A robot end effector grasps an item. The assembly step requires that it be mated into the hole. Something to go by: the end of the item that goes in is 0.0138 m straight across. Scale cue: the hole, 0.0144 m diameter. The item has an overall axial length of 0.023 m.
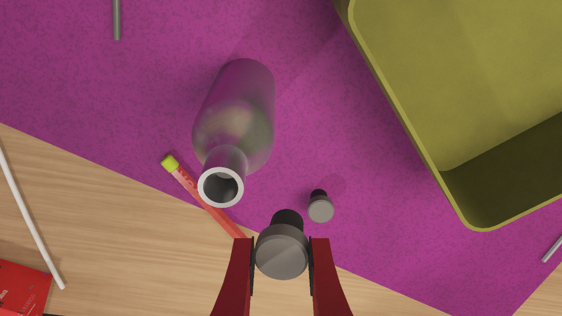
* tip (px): (287, 223)
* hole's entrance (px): (220, 187)
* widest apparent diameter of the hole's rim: 35 px
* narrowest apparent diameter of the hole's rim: 31 px
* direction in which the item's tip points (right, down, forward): [0.12, -0.41, 0.91]
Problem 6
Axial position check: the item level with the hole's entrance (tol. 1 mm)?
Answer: no
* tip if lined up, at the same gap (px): (216, 203)
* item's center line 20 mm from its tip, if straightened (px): (288, 254)
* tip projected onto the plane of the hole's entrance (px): (287, 206)
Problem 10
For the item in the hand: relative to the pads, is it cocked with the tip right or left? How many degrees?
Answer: right, 7°
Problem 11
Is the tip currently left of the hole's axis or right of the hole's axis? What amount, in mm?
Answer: right, 27.9 mm
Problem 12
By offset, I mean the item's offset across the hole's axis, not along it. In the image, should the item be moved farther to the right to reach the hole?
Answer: No
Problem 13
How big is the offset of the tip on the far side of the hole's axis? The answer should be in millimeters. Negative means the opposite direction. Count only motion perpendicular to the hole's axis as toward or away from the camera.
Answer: +5.4
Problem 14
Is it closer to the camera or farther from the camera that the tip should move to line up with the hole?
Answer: closer
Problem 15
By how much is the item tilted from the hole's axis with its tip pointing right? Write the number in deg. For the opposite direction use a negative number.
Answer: +7
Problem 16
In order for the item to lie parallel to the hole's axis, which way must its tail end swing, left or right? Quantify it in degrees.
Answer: right, 7°
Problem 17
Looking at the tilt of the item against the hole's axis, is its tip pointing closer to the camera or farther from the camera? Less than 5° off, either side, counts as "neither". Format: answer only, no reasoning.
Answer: neither
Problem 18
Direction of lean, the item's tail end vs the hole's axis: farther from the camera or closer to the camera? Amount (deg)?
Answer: farther, 1°
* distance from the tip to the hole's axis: 28.4 mm
